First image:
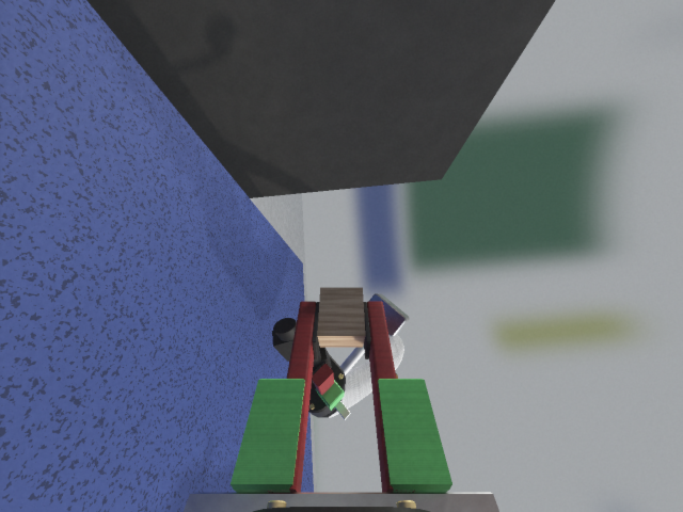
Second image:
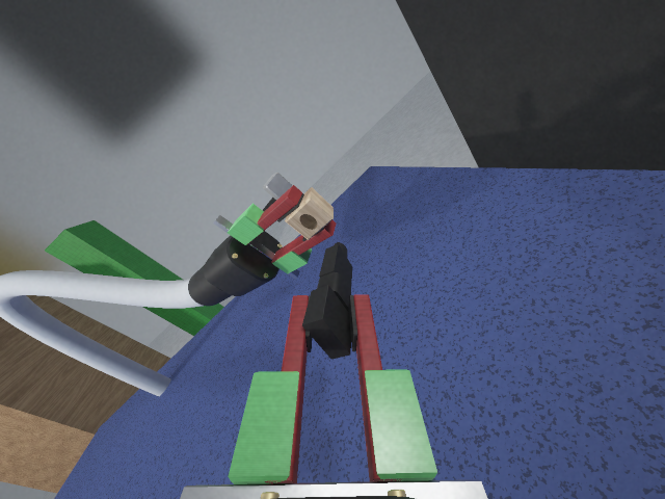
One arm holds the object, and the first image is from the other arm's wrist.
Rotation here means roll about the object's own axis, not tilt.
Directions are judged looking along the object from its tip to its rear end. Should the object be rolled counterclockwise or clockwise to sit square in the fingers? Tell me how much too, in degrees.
29 degrees counterclockwise
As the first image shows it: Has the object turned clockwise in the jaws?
Yes
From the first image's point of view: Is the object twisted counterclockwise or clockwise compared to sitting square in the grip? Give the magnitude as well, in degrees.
29 degrees clockwise
